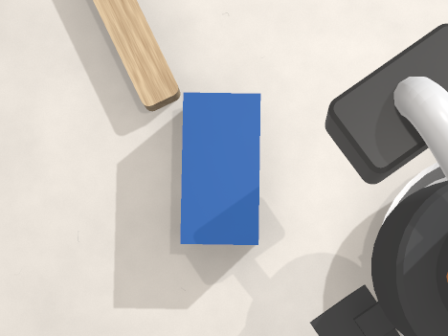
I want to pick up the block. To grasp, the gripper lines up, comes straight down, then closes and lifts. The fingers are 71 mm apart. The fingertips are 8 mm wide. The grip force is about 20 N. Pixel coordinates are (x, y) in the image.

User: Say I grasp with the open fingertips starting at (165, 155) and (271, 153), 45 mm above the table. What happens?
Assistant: It's held firmly, and lifts cleanly.
